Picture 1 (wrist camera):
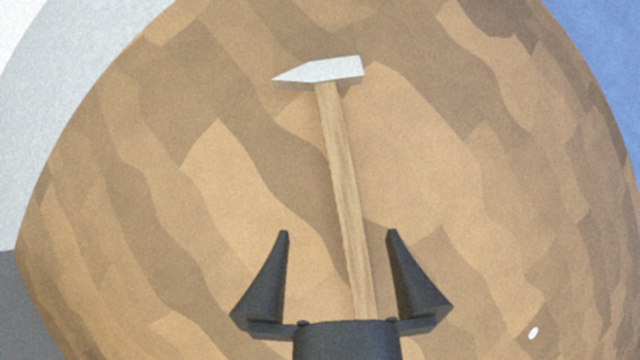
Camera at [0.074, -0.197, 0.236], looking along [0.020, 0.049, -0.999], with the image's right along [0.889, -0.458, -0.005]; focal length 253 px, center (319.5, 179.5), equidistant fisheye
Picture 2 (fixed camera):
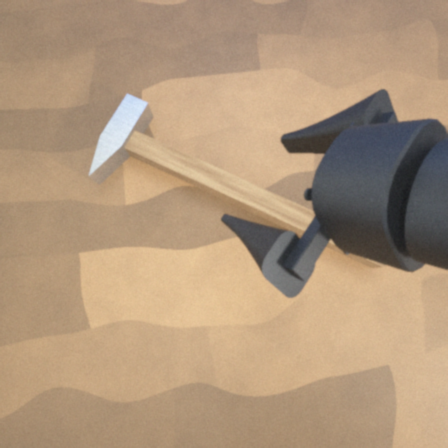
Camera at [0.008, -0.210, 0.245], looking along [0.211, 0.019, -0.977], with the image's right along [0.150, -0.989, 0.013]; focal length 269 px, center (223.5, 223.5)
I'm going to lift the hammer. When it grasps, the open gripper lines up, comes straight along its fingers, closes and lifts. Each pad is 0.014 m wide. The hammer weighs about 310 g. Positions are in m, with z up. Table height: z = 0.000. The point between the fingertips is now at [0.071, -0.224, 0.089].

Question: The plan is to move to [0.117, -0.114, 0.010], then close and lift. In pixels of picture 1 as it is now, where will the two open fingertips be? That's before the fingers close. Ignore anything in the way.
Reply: [291, 94] and [351, 94]

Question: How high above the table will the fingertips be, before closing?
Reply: 0.010 m

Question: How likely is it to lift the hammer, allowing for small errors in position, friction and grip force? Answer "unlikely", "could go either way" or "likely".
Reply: likely

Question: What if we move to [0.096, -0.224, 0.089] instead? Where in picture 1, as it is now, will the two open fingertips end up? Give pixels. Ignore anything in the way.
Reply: [326, 217] and [420, 215]

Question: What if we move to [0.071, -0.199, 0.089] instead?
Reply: [270, 199] and [368, 199]
